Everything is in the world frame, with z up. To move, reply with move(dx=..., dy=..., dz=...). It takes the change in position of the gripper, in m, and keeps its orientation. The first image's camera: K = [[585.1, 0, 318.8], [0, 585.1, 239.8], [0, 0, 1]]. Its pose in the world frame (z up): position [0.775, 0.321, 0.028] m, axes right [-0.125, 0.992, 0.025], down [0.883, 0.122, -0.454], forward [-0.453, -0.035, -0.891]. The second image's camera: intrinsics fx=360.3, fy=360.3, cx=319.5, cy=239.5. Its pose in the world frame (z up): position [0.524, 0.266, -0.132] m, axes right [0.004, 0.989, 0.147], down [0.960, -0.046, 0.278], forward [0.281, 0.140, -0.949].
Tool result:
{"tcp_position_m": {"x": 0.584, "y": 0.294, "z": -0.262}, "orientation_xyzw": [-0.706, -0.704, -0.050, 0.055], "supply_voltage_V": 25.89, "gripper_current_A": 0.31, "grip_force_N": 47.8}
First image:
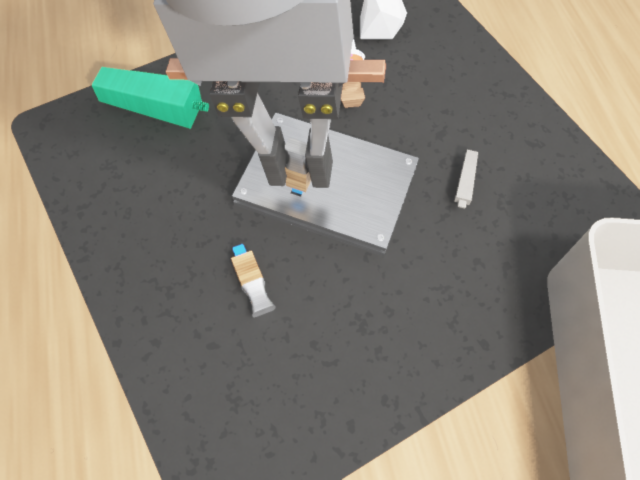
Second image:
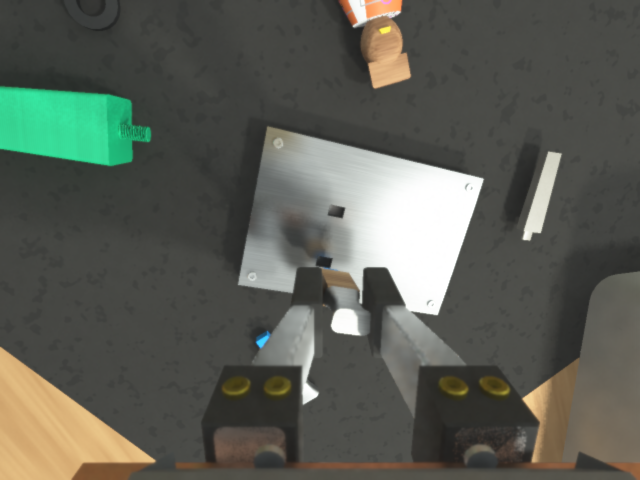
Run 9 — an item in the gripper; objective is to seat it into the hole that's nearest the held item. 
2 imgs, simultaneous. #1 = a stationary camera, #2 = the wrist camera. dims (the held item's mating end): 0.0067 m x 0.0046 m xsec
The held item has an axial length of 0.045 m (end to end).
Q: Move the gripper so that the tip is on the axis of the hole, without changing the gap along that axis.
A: move(dx=-0.003, dy=-0.001, dz=0.000)
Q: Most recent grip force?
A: 47.8 N
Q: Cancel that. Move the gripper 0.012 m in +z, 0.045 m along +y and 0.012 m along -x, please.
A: move(dx=-0.012, dy=0.045, dz=0.012)
